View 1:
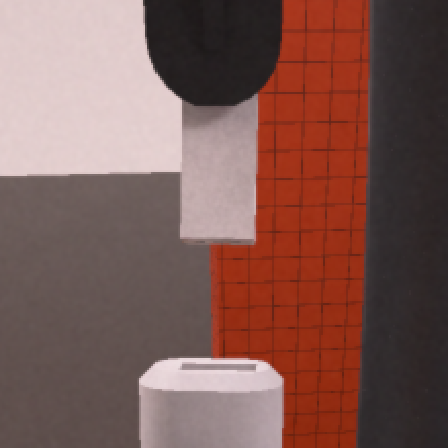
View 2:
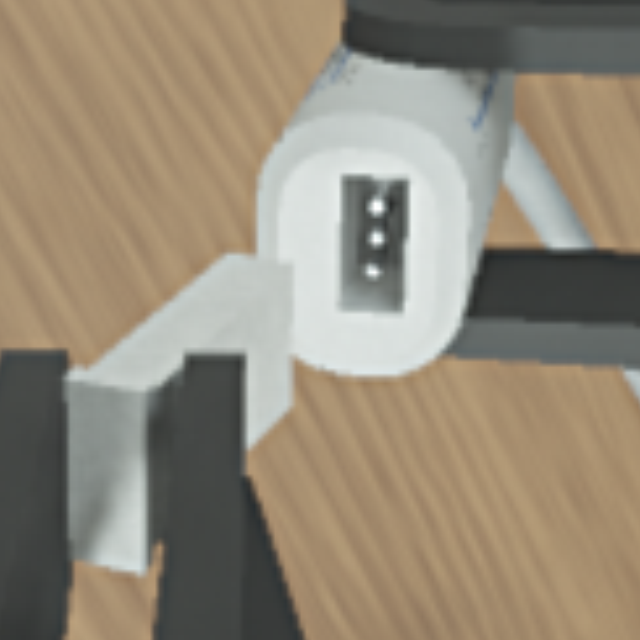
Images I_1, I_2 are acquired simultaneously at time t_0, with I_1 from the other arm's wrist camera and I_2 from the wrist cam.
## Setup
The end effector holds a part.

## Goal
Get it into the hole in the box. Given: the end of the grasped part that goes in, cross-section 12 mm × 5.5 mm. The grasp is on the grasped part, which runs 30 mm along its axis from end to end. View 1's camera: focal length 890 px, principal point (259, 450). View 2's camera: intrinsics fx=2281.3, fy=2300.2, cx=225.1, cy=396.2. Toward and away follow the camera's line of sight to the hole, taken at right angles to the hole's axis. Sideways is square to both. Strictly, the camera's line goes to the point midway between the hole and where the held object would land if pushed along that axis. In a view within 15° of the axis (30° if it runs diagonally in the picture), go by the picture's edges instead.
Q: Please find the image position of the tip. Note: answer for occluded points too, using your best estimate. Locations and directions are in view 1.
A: (218, 242)
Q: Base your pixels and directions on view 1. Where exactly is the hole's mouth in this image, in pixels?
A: (218, 367)
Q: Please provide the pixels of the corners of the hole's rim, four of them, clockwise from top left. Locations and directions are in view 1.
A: (182, 363), (256, 364), (255, 371), (178, 369)
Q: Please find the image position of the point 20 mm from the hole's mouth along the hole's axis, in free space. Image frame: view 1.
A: (218, 243)
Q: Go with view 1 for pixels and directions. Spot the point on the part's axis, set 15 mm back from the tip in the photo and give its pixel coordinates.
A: (219, 149)
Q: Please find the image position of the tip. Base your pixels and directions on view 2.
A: (260, 328)
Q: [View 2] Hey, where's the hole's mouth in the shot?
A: (373, 245)
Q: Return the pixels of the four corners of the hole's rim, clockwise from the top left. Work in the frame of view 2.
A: (341, 173), (410, 178), (404, 316), (336, 310)
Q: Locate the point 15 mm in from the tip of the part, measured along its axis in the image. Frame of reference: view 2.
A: (187, 397)
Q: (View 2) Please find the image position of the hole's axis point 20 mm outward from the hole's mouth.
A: (336, 330)
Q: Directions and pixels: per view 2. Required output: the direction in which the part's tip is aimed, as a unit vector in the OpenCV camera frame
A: [0.37, -0.36, 0.86]
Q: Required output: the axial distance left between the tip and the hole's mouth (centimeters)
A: 1.98
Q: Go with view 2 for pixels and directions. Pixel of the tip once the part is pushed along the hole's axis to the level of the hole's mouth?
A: (303, 244)
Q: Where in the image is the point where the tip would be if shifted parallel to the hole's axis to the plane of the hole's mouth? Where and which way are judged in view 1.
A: (217, 360)
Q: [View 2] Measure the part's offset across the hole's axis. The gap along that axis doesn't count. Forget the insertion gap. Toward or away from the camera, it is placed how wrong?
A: Too far away from the camera
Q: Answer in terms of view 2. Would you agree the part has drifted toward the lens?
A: No
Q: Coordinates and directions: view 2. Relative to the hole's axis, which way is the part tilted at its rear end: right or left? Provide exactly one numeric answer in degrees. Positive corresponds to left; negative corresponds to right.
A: 10
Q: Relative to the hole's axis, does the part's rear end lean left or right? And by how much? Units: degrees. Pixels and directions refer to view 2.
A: 10° left
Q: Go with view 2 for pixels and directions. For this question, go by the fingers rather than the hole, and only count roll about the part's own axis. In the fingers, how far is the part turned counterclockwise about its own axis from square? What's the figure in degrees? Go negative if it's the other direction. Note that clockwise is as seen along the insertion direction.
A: 0
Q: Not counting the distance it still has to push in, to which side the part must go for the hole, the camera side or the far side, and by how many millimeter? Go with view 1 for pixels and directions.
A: To the camera side, 6.1 mm.
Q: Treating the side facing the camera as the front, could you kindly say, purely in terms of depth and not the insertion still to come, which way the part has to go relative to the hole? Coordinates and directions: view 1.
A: Toward the front
